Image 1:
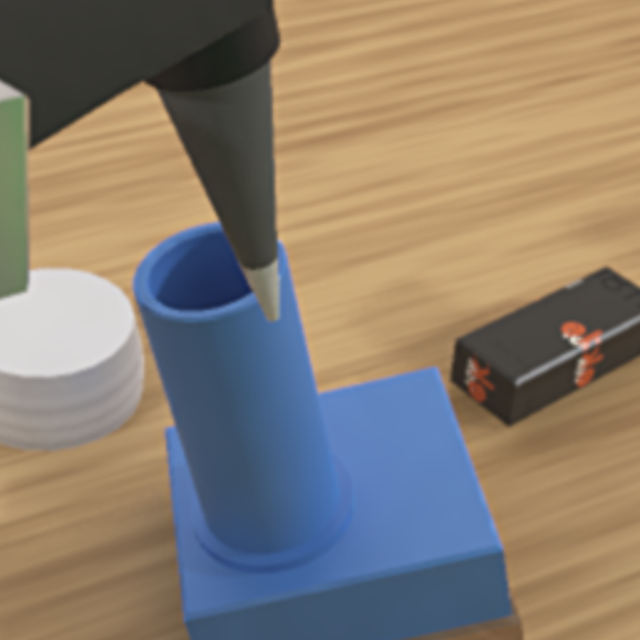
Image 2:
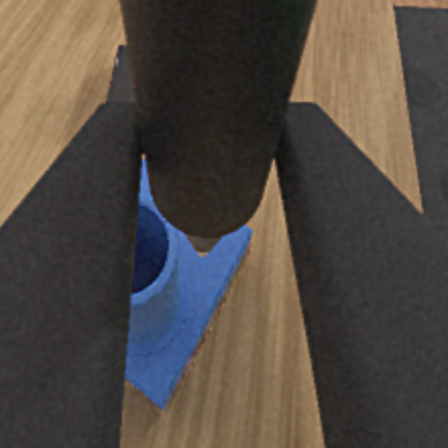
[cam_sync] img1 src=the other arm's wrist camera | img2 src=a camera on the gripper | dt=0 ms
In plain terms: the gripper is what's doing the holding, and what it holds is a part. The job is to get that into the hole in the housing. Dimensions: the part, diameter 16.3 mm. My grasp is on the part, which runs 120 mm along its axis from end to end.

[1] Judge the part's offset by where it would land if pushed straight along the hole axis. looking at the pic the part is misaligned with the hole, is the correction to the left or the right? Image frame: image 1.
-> to the left
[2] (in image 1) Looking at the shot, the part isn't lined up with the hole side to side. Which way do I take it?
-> Left
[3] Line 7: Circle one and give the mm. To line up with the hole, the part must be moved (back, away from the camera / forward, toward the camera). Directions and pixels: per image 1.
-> Back, away from the camera, 13.6 mm
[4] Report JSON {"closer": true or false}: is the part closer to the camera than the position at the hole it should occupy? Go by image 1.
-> {"closer": true}
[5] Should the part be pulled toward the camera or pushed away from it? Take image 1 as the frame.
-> pushed
